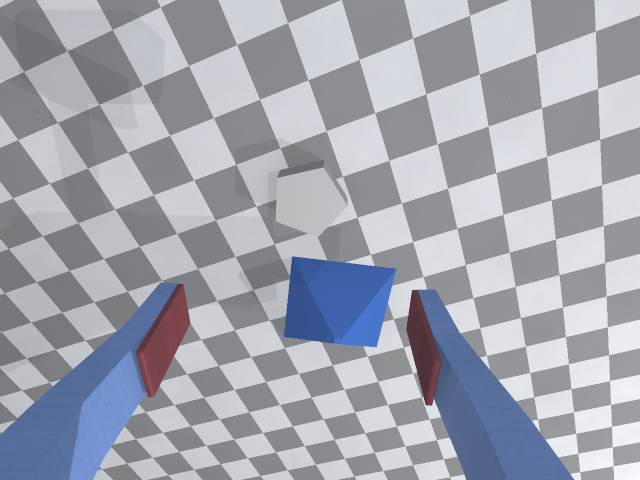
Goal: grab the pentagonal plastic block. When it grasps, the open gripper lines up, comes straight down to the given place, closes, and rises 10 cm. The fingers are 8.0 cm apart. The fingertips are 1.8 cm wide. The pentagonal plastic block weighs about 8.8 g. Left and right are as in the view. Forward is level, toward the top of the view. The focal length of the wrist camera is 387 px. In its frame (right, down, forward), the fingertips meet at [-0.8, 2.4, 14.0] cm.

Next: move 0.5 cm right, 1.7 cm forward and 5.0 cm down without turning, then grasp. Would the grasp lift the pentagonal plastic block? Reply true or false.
false
